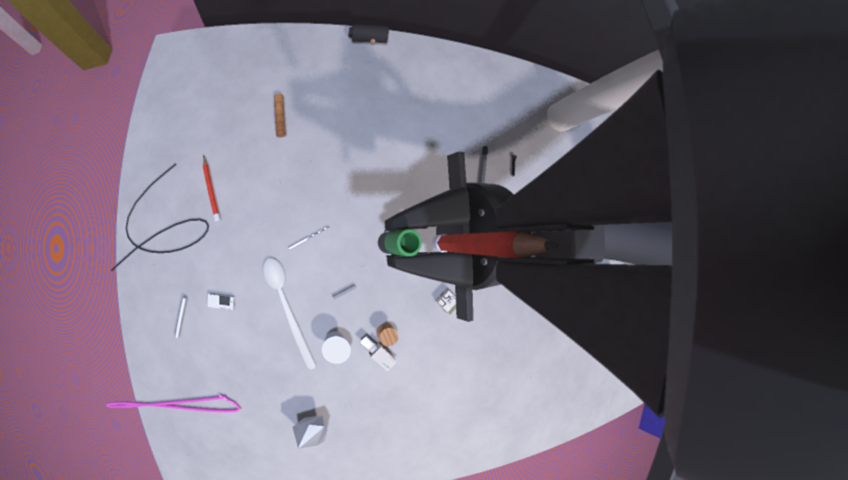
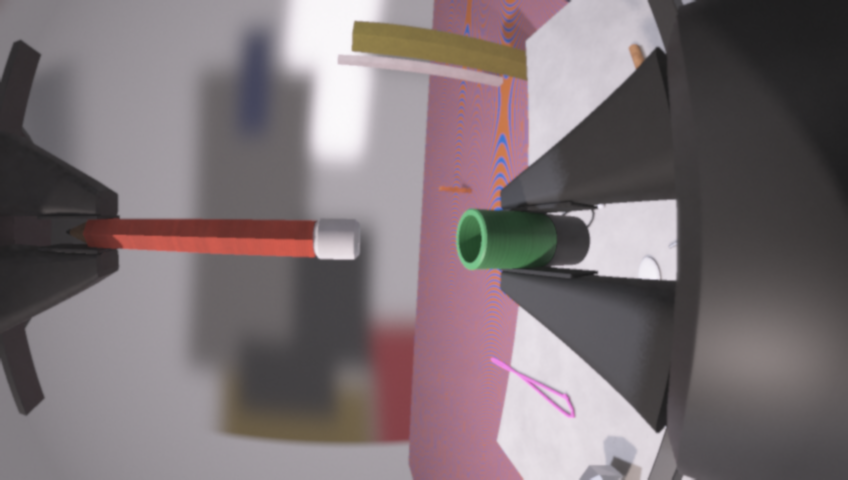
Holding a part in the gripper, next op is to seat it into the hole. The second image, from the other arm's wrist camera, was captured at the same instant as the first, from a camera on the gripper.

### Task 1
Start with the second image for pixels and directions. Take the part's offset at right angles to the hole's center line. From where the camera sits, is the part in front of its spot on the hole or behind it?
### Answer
in front
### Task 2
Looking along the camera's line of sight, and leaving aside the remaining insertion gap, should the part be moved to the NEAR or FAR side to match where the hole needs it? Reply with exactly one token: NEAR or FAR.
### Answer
FAR
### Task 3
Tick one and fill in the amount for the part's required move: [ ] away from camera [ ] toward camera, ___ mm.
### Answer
Away from camera, 4 mm
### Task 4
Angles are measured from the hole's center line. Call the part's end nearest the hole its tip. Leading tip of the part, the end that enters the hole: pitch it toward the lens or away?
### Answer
Away
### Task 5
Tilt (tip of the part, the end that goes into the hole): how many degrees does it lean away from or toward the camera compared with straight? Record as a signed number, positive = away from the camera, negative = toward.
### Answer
-11°
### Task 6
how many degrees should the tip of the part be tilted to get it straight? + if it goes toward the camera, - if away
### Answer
-11°
